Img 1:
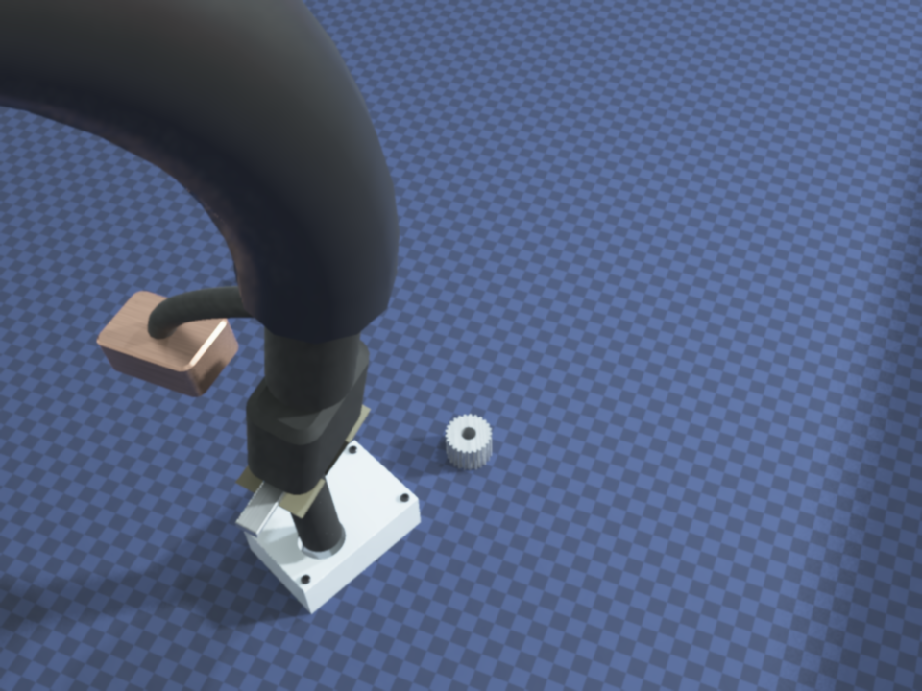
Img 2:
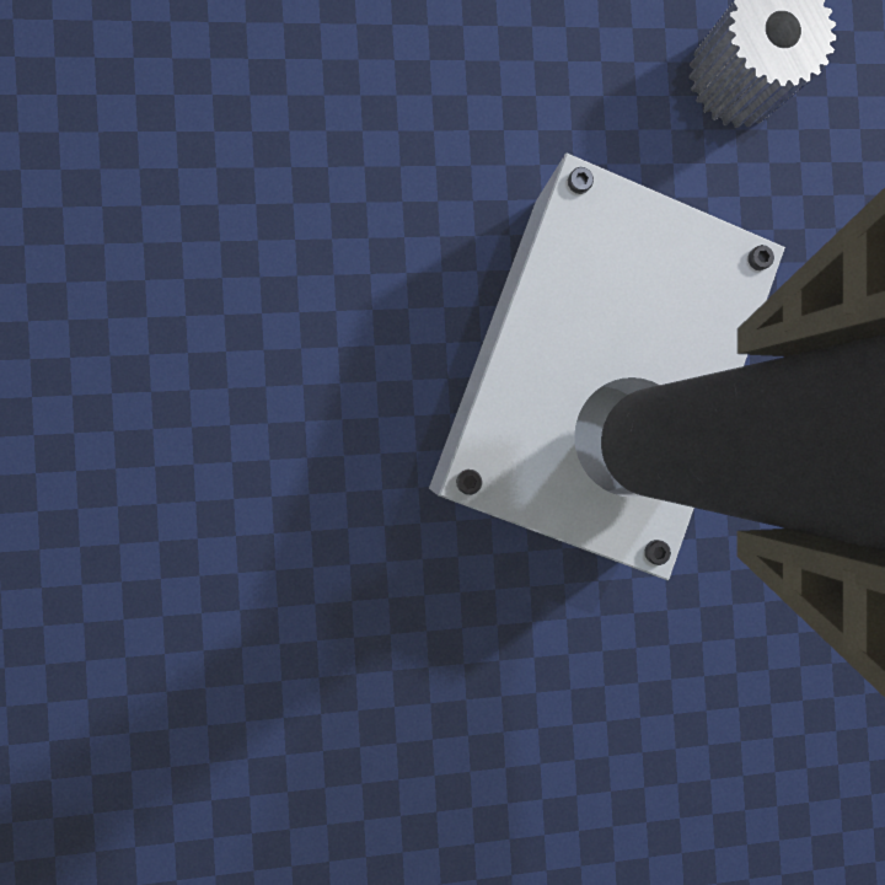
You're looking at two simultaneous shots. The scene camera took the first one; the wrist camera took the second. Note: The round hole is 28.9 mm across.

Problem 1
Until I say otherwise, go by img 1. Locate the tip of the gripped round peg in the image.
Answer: (320, 533)

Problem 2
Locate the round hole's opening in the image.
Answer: (321, 537)

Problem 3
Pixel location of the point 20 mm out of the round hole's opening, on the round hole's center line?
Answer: (317, 520)

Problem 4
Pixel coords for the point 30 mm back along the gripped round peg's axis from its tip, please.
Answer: (311, 507)

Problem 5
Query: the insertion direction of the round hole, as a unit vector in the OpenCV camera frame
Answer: [0.02, 0.63, 0.78]

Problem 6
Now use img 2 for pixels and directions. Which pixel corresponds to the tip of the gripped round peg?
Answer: (654, 442)

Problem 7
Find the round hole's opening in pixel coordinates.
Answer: (632, 437)

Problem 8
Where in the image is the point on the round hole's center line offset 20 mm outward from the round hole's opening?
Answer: (672, 434)

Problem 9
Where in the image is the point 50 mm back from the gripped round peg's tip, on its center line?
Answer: (795, 442)

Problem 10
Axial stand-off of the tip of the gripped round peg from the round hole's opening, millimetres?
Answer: 8.6 mm

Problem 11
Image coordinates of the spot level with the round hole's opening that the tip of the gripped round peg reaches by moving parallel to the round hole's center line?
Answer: (638, 443)

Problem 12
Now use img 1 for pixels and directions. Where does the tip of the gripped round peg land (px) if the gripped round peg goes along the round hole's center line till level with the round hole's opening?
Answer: (322, 540)

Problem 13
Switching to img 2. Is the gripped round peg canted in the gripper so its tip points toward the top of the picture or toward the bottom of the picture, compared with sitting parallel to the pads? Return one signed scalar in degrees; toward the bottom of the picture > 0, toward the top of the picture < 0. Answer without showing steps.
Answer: 0

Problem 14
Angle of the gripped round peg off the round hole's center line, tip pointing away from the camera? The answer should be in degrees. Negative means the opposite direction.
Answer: 2

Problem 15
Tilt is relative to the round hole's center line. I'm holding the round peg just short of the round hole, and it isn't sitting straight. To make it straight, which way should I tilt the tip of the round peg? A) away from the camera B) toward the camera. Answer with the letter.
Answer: B

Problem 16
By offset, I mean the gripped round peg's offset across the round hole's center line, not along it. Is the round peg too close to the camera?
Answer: No.

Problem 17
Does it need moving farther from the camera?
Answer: No.
